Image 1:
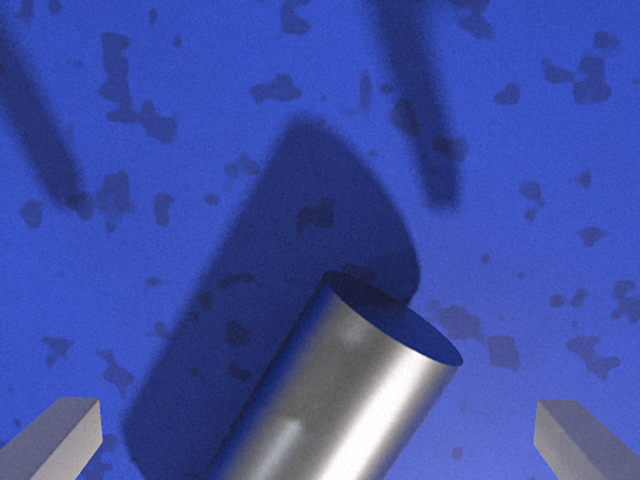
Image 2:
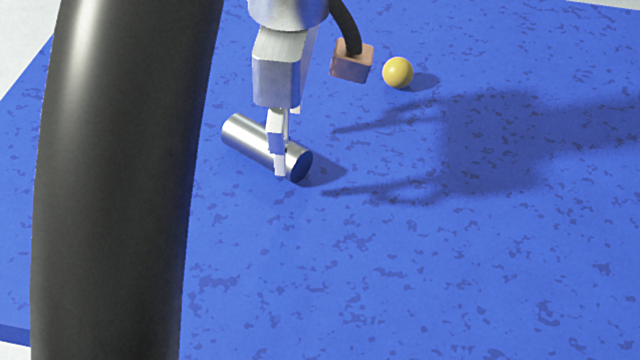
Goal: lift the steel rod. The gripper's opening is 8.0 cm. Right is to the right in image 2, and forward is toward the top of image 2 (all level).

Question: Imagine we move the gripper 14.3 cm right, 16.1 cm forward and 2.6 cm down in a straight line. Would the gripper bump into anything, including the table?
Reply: Yes
